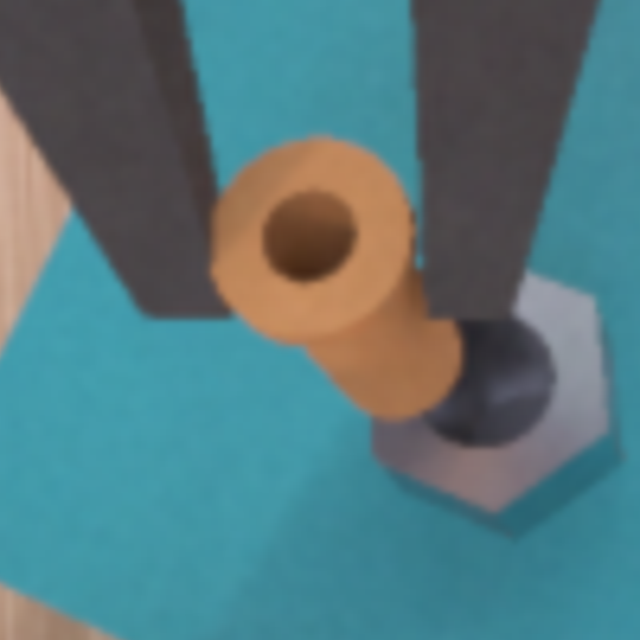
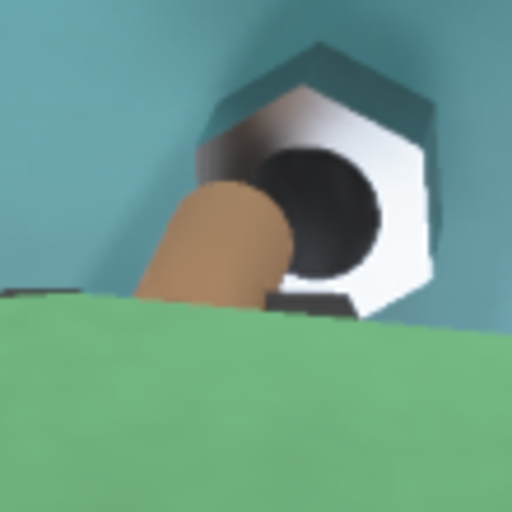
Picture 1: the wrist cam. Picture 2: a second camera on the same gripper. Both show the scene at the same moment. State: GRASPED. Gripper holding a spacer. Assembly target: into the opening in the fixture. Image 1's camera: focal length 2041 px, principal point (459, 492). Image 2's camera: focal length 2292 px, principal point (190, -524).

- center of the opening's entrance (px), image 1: (484, 379)
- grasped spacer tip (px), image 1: (396, 355)
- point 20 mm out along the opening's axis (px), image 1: (427, 286)
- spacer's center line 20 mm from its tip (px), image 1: (323, 256)
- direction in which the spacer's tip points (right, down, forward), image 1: [0.18, 0.23, 0.96]
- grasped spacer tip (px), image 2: (230, 242)
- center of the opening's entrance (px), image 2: (311, 213)
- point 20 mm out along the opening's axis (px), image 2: (267, 340)
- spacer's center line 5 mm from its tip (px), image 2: (217, 273)
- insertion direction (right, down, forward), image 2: [0.19, -0.09, 0.98]
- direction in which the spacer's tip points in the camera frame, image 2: [0.19, -0.10, 0.98]
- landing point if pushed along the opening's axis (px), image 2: (245, 206)
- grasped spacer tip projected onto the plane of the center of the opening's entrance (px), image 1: (415, 381)

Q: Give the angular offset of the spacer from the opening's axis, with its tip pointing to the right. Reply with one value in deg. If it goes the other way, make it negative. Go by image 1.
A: 0

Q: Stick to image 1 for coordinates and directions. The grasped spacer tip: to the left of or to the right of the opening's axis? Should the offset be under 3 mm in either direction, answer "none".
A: left
